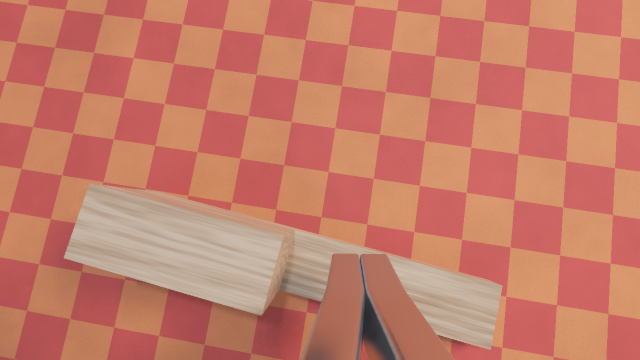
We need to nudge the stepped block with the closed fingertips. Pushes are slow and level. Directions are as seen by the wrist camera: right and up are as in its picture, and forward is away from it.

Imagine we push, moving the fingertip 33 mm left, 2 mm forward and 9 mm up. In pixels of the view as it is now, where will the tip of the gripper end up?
(268, 254)

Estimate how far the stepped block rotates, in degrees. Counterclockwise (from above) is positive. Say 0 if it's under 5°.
0

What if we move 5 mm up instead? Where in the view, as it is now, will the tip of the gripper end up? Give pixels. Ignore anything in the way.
(358, 266)
